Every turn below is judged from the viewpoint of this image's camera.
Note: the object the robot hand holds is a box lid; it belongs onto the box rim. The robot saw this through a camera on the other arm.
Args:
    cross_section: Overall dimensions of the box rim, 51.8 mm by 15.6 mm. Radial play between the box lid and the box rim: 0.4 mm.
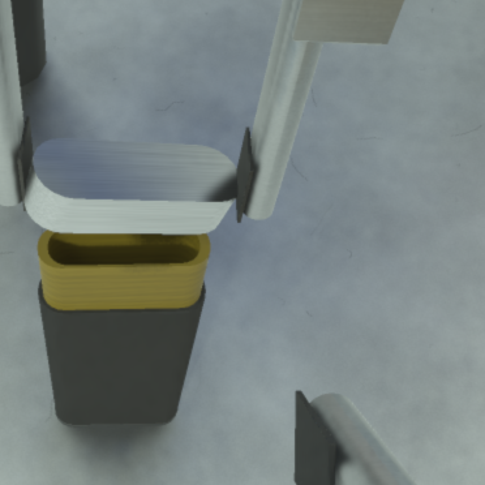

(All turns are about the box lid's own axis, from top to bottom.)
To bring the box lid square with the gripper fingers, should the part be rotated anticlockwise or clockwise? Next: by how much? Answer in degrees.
15 deg clockwise
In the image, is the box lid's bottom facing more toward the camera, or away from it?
away
